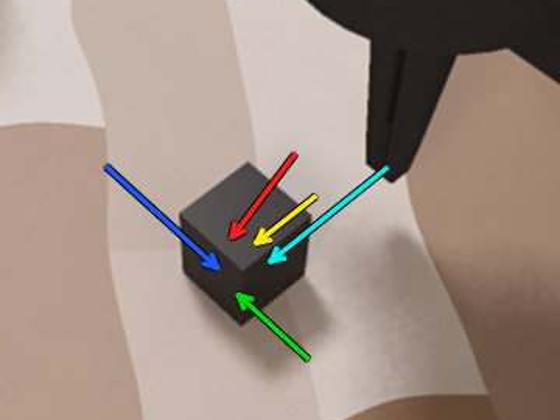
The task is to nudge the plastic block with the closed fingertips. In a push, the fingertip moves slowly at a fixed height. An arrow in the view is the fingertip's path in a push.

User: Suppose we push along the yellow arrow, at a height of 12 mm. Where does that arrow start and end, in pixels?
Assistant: From (314, 196) to (256, 242)

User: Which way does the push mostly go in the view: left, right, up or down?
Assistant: left

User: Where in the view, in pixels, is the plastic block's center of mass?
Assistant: (244, 245)

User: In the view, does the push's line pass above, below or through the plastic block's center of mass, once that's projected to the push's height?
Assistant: Through it

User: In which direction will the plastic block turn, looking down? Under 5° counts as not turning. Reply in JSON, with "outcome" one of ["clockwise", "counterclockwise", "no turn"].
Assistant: {"outcome": "no turn"}
